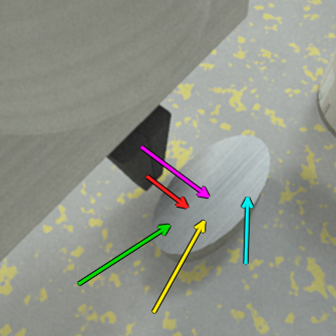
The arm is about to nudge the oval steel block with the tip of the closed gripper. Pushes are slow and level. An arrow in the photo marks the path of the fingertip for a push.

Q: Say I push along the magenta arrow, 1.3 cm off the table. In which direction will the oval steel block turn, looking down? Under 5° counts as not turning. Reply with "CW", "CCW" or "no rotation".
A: no rotation
